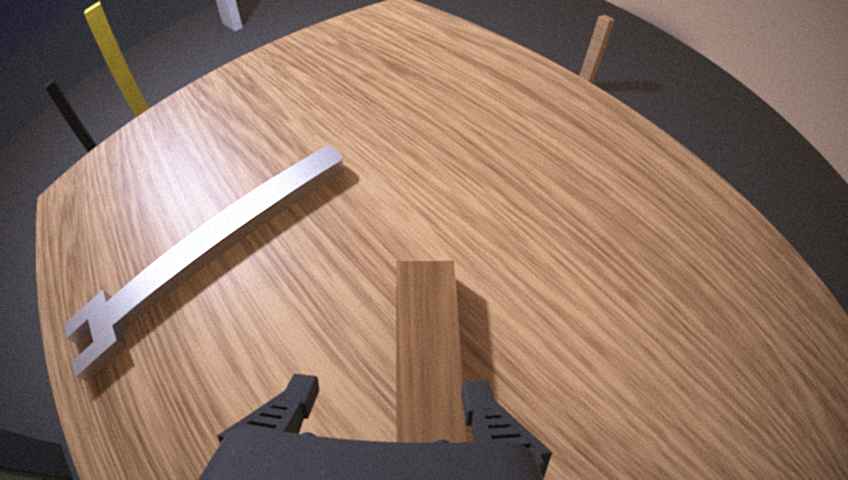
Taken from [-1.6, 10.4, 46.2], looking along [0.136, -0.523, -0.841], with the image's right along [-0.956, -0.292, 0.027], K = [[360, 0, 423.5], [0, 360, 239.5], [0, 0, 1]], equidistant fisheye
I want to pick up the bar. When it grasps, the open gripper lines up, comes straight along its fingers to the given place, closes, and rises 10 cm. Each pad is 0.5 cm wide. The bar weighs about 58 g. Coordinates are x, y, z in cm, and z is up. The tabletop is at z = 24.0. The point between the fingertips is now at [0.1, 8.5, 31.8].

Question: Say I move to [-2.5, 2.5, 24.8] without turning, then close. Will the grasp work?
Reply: No

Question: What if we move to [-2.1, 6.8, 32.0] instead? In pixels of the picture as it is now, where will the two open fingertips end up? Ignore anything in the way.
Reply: [380, 363] and [521, 363]

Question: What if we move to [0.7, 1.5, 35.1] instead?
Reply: [357, 197] and [498, 200]

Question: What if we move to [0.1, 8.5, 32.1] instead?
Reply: [317, 382] and [462, 388]
